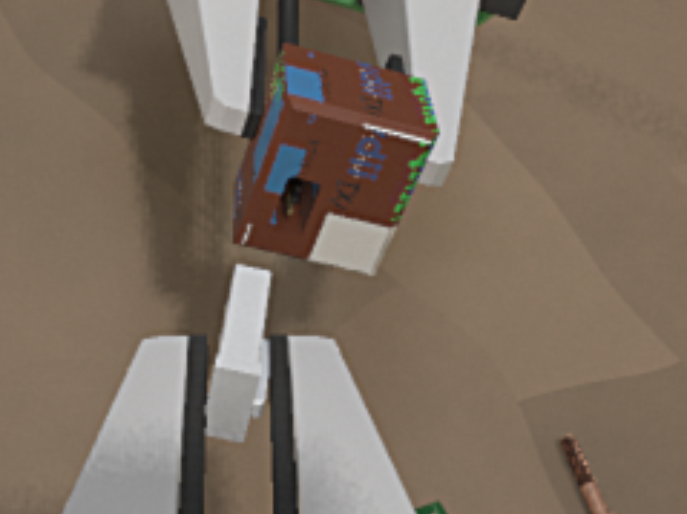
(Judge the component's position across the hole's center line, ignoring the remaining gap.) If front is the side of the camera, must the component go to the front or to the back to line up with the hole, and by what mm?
To the back, 1 mm.

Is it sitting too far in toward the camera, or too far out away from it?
Too far in toward the camera

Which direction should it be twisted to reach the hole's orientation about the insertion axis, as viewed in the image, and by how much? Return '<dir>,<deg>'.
clockwise,6

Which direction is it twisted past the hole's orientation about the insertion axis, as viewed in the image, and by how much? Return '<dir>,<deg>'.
counterclockwise,6

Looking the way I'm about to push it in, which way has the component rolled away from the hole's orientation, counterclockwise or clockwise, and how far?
Counterclockwise, 6°.

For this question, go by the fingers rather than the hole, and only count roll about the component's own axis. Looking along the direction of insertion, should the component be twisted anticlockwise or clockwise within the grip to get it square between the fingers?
anticlockwise

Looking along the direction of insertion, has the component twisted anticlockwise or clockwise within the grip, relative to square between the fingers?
clockwise

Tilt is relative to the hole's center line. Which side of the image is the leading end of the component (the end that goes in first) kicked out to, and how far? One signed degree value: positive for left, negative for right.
-6°

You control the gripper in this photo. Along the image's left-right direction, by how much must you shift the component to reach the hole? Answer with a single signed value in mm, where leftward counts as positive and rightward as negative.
-7 mm
